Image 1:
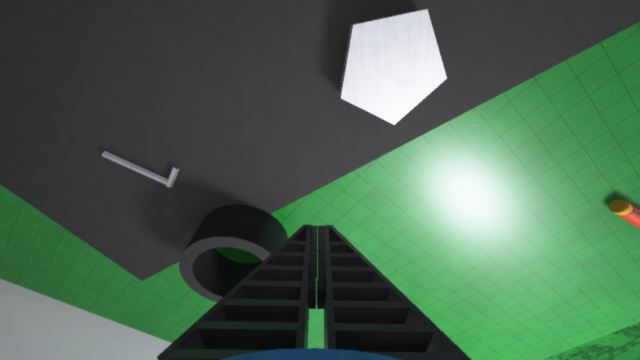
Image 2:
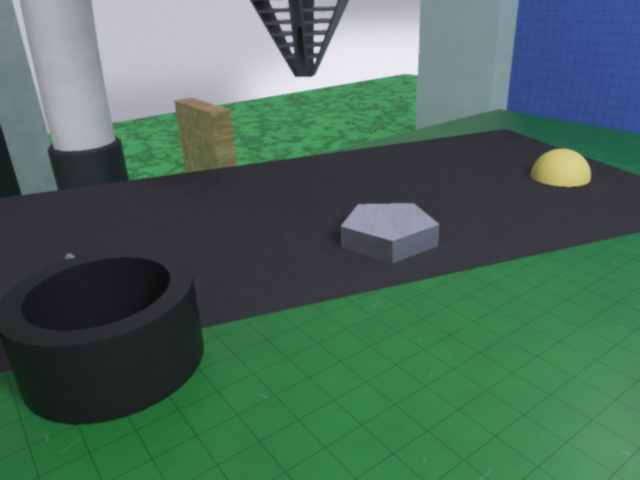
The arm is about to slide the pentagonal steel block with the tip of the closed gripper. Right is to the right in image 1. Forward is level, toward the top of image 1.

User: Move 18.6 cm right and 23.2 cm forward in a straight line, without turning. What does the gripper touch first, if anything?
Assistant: Nothing
